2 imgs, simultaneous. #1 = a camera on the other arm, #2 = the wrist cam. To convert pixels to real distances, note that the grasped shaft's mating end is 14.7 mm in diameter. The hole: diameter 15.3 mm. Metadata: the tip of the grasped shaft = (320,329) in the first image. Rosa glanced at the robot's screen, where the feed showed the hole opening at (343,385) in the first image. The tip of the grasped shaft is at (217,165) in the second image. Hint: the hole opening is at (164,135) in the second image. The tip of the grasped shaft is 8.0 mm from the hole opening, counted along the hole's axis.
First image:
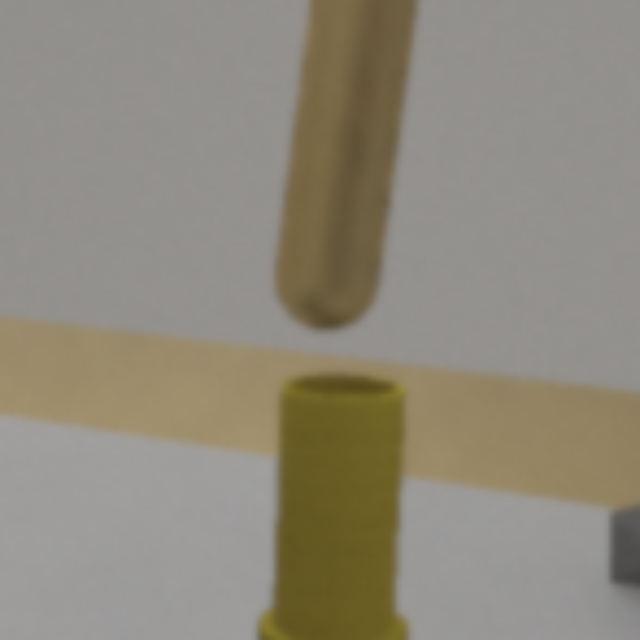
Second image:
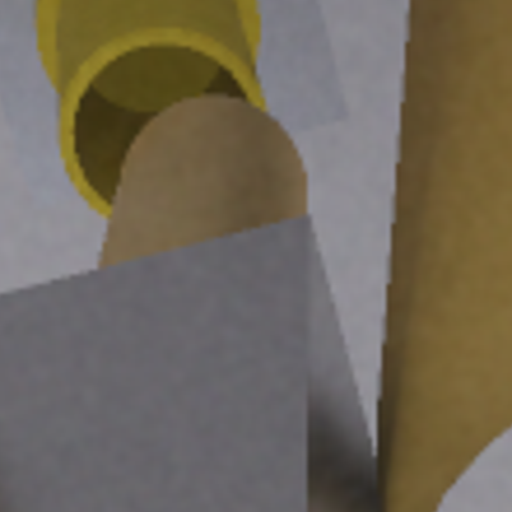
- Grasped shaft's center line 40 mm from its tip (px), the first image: (358,40)
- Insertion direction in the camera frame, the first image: [-0.04, 0.99, 0.15]
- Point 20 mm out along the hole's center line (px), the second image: (176,212)
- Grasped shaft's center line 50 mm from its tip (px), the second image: (186,405)
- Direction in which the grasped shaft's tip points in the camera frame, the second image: [0.00, -0.50, 0.86]
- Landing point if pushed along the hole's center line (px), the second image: (211,136)
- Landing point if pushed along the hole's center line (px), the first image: (317,386)
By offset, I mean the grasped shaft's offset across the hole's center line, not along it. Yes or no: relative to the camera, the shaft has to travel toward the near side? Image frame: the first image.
No
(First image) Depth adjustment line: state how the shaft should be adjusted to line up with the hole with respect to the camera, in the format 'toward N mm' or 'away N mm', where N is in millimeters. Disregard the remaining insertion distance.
away 1.6 mm
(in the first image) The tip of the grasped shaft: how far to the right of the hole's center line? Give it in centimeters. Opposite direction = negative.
-0.36
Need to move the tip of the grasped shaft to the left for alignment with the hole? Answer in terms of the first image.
No
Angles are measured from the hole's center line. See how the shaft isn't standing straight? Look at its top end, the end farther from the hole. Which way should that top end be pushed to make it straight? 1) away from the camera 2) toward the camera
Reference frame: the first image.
2
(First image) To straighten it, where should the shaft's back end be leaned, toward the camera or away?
It should be leaned toward the camera.
